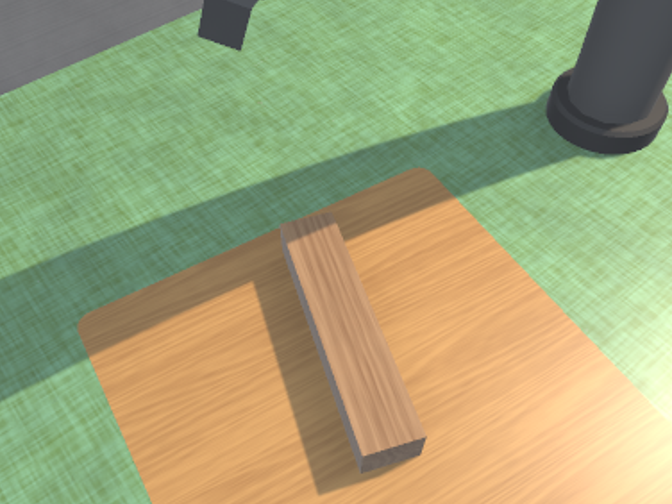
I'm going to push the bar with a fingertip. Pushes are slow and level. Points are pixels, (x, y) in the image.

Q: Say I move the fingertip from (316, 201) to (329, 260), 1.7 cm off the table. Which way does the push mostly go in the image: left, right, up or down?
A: down

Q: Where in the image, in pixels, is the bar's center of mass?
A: (344, 330)

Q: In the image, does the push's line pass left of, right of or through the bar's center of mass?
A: Through it

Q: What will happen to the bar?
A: It slides along with almost no turn.
